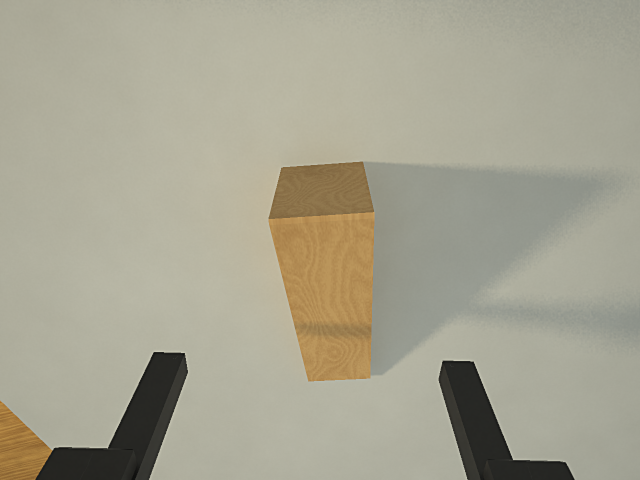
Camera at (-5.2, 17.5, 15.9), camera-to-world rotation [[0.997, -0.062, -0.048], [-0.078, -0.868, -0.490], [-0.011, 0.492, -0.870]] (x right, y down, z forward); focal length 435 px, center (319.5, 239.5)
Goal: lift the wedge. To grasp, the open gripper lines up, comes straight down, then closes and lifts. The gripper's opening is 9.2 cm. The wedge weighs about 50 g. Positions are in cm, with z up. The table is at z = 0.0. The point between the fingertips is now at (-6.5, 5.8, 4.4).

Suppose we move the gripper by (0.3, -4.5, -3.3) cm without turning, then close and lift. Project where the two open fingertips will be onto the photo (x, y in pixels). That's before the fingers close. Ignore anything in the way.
(233, 379) and (425, 385)

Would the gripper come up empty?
Yes
